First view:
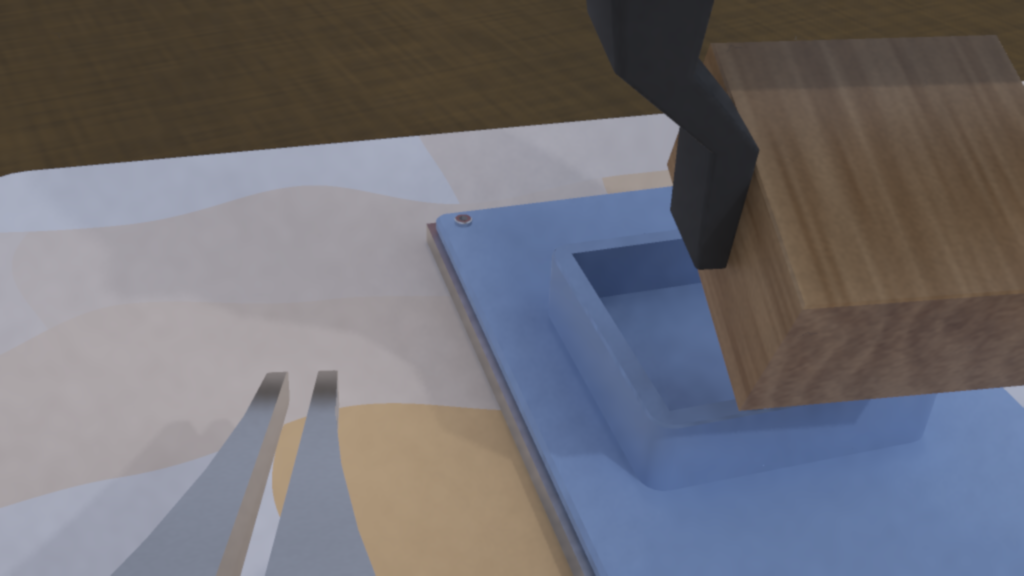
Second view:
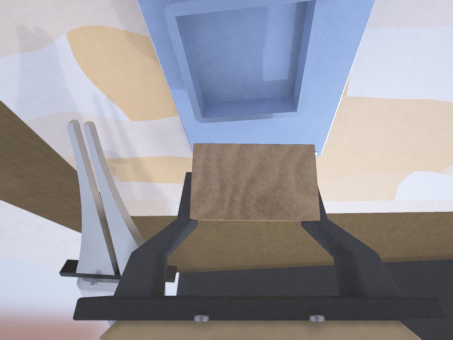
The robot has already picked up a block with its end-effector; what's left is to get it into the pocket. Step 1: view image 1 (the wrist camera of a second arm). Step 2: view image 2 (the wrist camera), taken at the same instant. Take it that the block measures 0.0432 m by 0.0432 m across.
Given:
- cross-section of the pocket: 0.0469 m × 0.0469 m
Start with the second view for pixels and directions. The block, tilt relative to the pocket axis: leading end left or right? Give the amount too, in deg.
Right, 2 degrees
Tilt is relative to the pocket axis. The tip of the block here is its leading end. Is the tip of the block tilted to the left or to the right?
The tip is tilted to the right.
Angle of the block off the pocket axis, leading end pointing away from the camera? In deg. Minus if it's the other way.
-22
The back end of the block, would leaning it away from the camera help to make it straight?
No
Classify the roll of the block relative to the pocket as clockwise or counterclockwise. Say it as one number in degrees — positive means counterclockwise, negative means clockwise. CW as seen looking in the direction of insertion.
-7
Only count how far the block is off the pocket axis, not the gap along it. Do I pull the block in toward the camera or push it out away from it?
Pull it in toward the camera, 26.3 mm.
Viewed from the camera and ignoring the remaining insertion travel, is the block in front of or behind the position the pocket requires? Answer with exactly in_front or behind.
behind
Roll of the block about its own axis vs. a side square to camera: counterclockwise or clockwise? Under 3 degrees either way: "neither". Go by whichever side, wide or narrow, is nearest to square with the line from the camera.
Clockwise
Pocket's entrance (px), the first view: (736, 306)
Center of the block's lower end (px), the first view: (837, 270)
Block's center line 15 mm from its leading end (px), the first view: (876, 210)
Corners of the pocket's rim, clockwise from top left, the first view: (571, 253), (788, 224), (922, 365), (669, 410)
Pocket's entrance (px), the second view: (246, 72)
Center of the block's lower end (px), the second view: (248, 159)
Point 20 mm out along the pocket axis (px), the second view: (247, 104)
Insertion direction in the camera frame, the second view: [0.02, -0.82, 0.57]
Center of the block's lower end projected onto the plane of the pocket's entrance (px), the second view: (247, 119)
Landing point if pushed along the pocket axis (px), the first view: (804, 399)
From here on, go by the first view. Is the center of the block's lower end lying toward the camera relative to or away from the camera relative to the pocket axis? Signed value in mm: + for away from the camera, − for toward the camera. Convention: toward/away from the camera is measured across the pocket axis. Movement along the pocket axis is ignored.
-22.0
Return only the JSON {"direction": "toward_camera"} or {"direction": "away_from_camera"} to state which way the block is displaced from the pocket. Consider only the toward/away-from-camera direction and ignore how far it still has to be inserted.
{"direction": "toward_camera"}
